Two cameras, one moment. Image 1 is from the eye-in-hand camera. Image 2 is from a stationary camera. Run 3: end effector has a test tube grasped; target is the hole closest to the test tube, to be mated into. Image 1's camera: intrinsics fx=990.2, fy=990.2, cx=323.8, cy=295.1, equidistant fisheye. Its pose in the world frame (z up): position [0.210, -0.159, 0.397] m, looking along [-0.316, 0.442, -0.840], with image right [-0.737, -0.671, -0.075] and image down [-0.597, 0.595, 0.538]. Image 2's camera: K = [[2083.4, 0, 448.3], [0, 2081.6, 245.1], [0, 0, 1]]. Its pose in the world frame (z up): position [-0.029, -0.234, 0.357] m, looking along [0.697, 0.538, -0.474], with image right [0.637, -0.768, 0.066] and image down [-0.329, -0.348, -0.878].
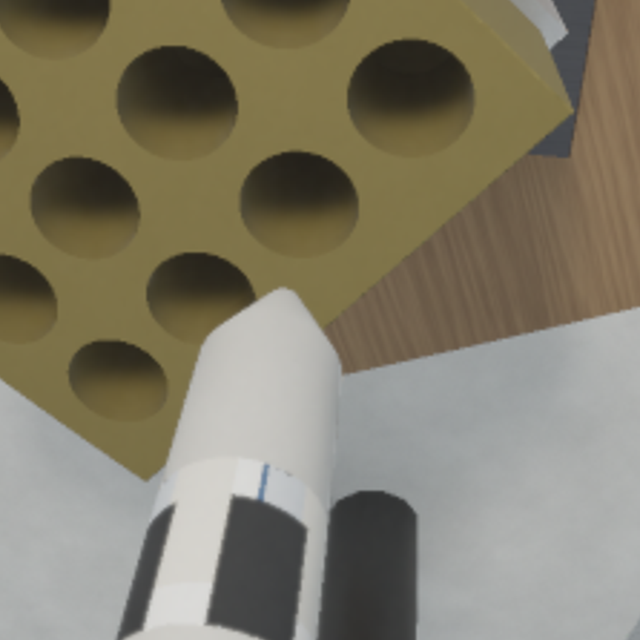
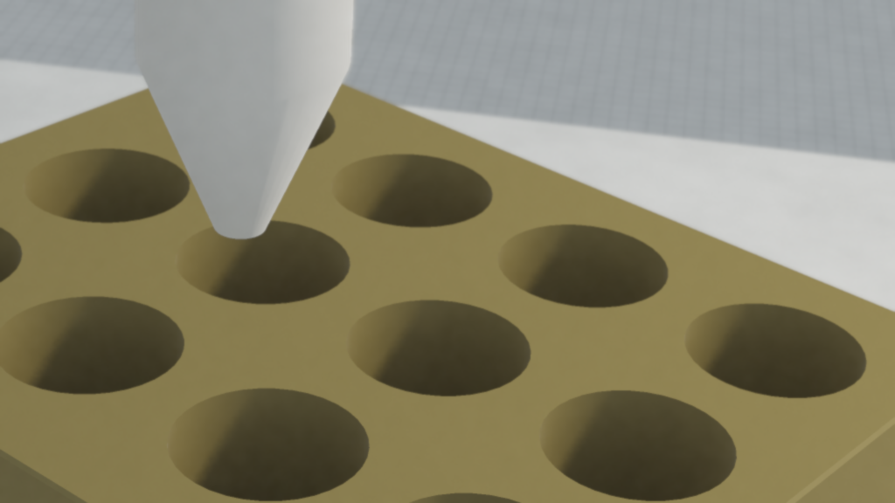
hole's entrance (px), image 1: (298, 206)
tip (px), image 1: (283, 302)
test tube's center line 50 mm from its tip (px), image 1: (251, 462)
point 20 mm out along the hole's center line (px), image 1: (290, 247)
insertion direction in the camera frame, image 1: [0.08, -0.54, 0.84]
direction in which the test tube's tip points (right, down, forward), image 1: [0.08, -0.54, 0.84]
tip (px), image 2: (239, 226)
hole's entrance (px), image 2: (268, 442)
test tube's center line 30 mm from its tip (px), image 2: (244, 19)
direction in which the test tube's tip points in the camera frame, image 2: [-0.07, 0.88, 0.47]
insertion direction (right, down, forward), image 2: [-0.07, 0.88, 0.47]
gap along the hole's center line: 34.8 mm
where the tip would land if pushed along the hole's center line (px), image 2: (235, 442)
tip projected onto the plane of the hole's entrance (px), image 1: (299, 223)

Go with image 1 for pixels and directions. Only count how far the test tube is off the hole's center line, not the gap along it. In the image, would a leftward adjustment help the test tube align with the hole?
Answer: Yes

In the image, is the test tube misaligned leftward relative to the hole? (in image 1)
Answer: No

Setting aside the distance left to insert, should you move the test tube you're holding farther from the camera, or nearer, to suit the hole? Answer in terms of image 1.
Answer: Nearer

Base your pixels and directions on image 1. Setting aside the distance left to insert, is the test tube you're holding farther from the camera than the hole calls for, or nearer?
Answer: Farther
